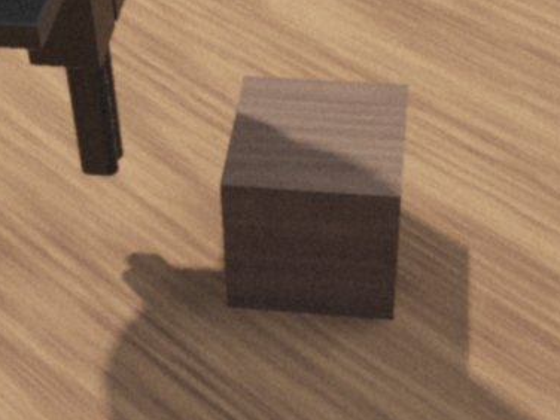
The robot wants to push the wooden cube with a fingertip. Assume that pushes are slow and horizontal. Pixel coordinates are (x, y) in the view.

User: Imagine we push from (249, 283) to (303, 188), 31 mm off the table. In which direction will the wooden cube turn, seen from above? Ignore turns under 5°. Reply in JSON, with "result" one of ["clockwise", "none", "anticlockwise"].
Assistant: {"result": "none"}
